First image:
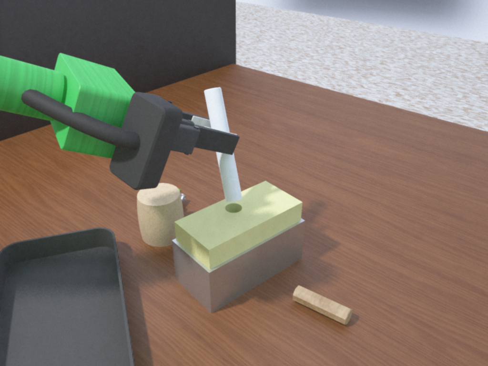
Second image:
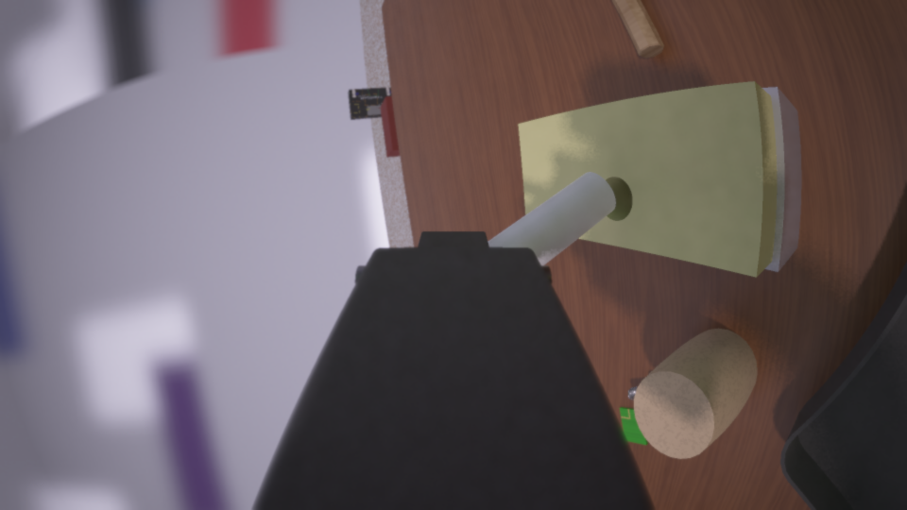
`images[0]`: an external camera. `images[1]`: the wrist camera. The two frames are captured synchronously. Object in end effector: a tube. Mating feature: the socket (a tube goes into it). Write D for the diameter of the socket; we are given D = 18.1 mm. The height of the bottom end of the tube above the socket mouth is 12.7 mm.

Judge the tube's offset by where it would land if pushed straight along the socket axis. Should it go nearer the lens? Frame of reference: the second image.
No
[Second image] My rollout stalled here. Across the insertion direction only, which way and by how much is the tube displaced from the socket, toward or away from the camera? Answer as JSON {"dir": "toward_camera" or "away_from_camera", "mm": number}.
{"dir": "toward_camera", "mm": 2}
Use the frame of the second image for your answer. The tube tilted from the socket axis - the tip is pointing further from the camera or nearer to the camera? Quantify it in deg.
nearer, 11 deg
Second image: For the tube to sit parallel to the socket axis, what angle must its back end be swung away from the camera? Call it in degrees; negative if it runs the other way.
-11
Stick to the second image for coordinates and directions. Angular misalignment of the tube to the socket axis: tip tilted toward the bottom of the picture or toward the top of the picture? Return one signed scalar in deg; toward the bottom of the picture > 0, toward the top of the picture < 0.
-25
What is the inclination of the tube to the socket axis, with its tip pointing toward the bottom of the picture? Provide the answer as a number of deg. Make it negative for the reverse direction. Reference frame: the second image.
-25
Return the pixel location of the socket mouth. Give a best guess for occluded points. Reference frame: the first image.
(233, 207)
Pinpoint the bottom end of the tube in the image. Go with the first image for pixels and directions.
(234, 199)
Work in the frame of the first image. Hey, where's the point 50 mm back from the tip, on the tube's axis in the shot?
(224, 152)
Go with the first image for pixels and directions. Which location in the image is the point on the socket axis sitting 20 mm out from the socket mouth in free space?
(233, 192)
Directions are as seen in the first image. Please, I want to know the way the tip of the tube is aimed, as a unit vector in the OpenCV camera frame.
[0.19, 0.98, 0.10]
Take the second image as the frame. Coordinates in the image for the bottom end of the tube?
(598, 192)
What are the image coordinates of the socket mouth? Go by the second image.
(615, 198)
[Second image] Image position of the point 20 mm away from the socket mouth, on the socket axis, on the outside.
(582, 202)
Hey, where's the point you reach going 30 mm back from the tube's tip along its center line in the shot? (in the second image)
(540, 236)
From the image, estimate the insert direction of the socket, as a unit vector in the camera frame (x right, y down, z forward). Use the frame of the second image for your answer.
[0.91, -0.18, 0.38]
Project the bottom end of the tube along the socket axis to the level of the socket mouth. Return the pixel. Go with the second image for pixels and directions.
(618, 190)
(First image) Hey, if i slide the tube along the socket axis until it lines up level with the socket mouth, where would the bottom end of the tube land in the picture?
(234, 210)
